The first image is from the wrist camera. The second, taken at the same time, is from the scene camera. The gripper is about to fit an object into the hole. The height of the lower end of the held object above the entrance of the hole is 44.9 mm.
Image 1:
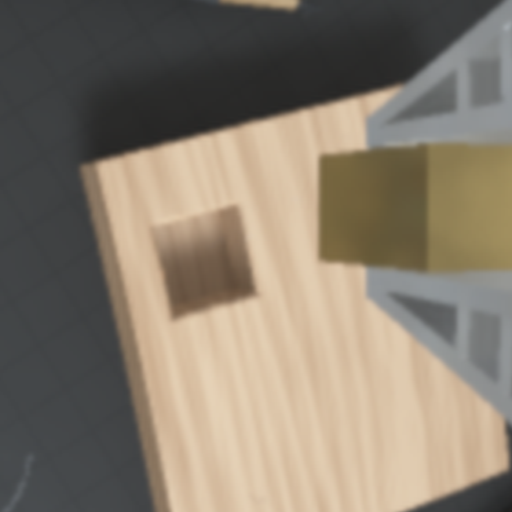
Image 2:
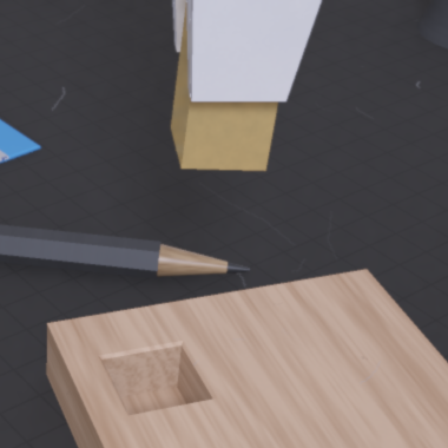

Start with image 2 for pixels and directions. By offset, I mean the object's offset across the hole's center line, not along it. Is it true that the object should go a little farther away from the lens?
No
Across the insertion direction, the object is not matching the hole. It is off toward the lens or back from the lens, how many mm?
Back from the lens, 11 mm.
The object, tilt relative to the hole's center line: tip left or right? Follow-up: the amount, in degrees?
2 degrees left
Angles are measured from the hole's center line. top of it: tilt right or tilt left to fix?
left
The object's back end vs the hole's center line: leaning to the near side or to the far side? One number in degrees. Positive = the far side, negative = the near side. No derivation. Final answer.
1
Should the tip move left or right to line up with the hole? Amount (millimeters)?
7 mm left
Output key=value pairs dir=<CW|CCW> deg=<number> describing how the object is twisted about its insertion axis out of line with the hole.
dir=CW deg=14
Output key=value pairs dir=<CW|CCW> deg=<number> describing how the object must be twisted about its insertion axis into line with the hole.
dir=CCW deg=14
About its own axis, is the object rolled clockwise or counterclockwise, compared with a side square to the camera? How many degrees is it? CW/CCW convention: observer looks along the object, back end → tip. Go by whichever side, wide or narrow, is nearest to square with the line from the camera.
13 degrees counterclockwise
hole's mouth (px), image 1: (206, 260)
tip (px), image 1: (363, 208)
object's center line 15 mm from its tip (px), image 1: (418, 207)
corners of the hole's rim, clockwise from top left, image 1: (153, 226), (238, 203), (258, 293), (173, 317)
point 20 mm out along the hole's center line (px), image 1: (245, 267)
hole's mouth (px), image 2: (156, 376)
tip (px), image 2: (217, 148)
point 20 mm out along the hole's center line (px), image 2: (164, 294)
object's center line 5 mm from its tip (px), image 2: (220, 123)
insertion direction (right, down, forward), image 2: [-0.03, 0.79, 0.61]
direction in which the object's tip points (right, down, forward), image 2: [-0.07, 0.80, 0.60]
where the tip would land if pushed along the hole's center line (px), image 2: (195, 344)
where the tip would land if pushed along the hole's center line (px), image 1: (252, 206)
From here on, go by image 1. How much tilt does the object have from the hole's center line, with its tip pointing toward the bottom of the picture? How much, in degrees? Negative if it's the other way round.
1
